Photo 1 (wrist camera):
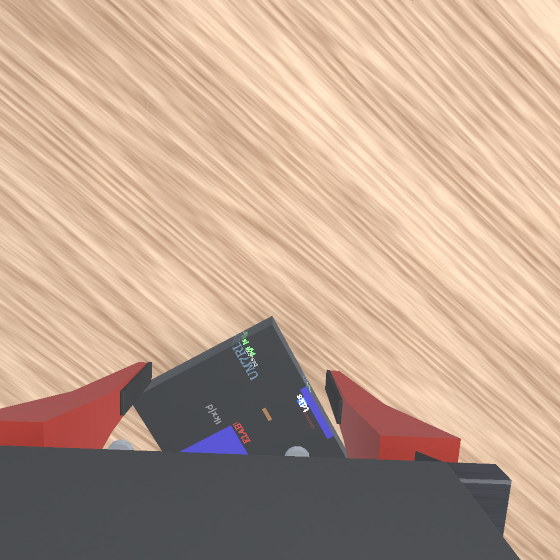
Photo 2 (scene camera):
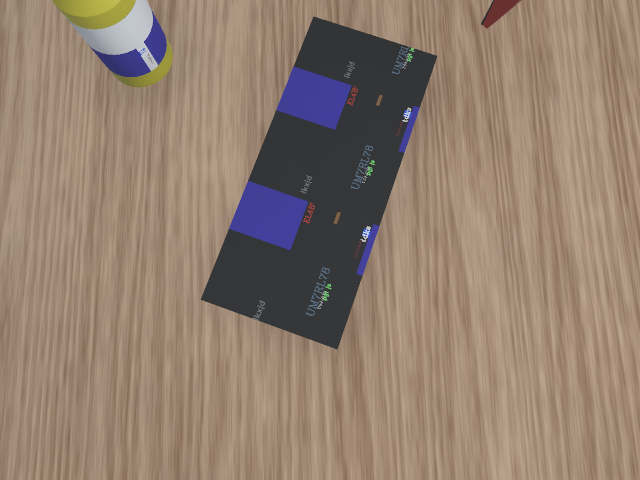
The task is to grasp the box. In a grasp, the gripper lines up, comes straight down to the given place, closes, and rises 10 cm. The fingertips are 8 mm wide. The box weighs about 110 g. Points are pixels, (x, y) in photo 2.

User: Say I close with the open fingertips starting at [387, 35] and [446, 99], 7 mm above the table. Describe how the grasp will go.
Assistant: It slips out as the fingers close.
